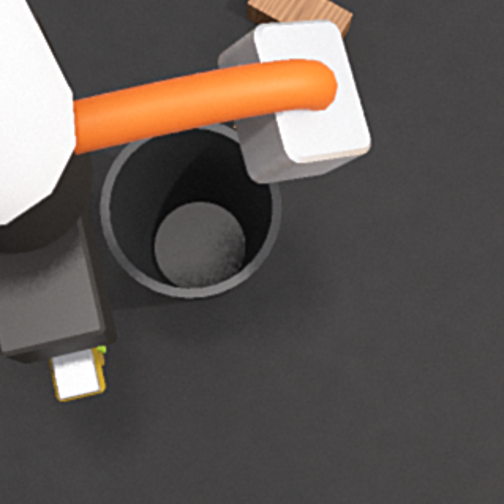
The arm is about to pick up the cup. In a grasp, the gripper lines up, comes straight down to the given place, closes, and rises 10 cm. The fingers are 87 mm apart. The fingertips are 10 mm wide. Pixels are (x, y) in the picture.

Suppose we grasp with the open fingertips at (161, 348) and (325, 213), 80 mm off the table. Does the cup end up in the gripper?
No.
